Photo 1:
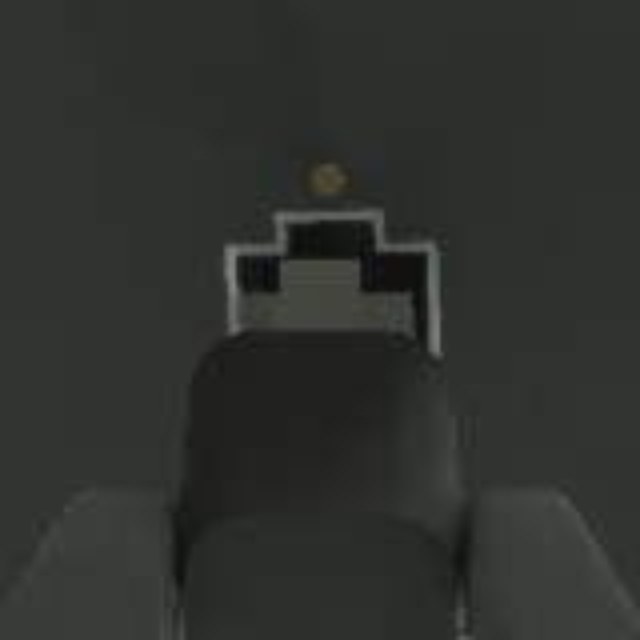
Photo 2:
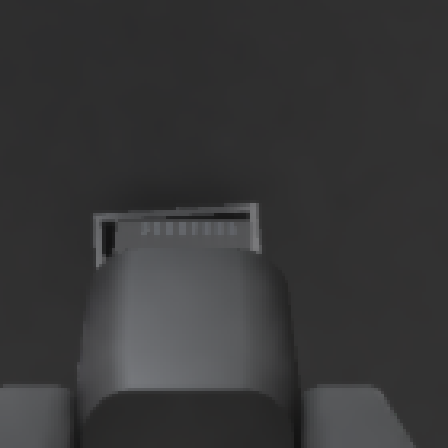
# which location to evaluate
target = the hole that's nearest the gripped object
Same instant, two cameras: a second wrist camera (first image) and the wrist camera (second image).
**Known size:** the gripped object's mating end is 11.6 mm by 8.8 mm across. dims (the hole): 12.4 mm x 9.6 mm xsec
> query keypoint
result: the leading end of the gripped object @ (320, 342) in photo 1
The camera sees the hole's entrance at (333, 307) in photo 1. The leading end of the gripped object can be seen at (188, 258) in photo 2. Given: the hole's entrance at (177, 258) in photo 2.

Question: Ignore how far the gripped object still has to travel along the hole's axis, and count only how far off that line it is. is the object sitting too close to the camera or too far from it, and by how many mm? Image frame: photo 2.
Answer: too close to the camera, 1 mm
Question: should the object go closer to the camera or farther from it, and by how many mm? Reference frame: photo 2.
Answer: farther from the camera, 1 mm
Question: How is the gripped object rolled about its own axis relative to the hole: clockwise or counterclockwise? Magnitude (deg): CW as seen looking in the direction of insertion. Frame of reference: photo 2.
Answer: clockwise, 2°
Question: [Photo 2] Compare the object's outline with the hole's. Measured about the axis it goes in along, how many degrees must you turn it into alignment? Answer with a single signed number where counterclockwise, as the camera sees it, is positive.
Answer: +2 degrees
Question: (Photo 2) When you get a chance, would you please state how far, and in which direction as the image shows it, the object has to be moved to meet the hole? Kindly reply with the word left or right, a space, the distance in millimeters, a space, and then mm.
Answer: left 1 mm
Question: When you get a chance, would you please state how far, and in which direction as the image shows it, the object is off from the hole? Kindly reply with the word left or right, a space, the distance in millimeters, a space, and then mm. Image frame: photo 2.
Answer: right 1 mm
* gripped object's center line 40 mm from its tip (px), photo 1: (320, 586)
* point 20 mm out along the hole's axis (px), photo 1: (304, 418)
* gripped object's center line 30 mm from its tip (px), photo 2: (188, 390)
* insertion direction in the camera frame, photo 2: [-0.09, -0.27, 0.96]
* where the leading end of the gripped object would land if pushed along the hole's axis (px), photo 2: (184, 245)
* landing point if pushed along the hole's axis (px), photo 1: (324, 322)
